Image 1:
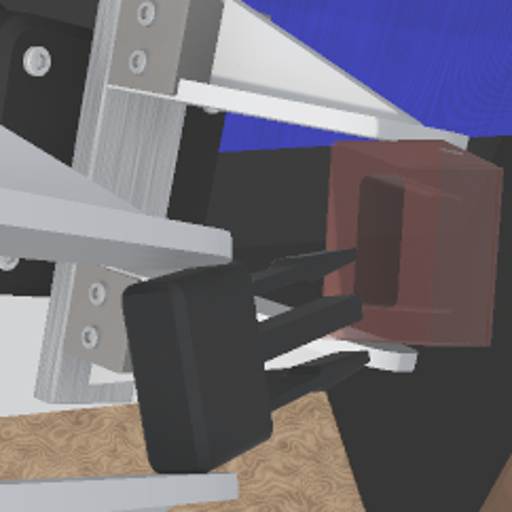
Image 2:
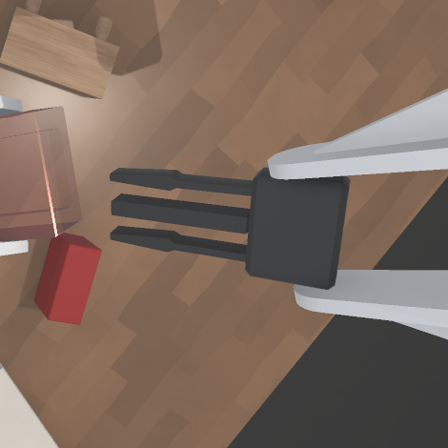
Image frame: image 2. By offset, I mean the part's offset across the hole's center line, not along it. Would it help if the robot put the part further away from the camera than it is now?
No
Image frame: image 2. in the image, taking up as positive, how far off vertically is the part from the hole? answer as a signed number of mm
-9 mm
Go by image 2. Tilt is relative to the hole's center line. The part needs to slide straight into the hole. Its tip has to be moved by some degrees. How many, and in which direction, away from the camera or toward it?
3 degrees, toward the camera.
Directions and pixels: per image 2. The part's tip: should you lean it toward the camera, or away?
toward
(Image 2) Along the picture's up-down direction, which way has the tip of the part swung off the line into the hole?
Upward
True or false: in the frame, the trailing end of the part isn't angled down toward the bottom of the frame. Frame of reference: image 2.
False
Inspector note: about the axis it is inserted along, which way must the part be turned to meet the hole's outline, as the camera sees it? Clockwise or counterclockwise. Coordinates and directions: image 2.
clockwise
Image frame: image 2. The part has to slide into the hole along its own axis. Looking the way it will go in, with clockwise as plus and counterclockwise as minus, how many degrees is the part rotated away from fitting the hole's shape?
-7°
